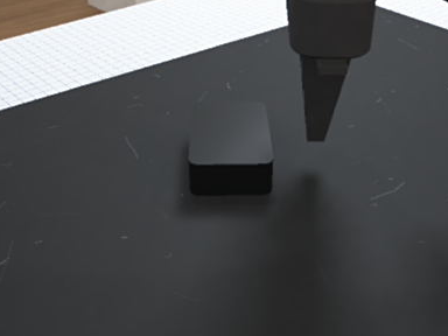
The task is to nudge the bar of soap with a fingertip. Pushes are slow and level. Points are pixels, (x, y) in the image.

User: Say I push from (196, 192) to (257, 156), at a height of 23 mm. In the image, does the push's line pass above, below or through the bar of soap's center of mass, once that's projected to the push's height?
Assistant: Below it

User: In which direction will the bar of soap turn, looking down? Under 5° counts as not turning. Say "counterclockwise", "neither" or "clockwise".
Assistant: counterclockwise
